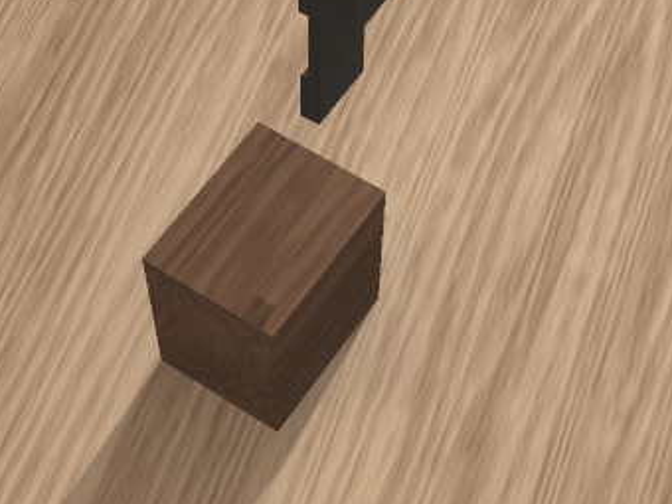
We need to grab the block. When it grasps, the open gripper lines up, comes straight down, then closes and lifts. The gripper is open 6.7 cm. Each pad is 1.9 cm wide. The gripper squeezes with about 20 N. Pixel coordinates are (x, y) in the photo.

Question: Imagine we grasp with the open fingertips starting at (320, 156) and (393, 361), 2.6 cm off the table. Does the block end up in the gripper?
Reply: No
